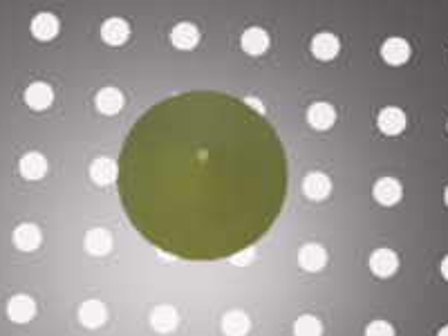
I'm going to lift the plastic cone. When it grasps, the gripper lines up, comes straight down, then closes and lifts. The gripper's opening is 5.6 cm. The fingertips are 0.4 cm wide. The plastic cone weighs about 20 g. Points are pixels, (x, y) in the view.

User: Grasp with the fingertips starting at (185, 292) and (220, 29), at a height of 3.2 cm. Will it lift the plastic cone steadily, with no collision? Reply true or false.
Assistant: true
